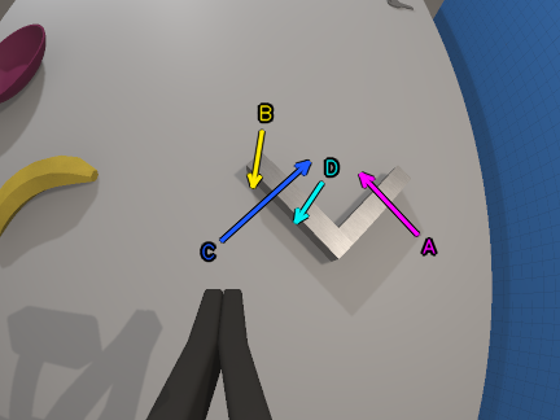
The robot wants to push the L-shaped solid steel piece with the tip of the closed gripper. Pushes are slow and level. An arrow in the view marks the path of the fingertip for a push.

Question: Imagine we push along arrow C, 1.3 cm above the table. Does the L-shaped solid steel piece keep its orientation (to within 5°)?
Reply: No
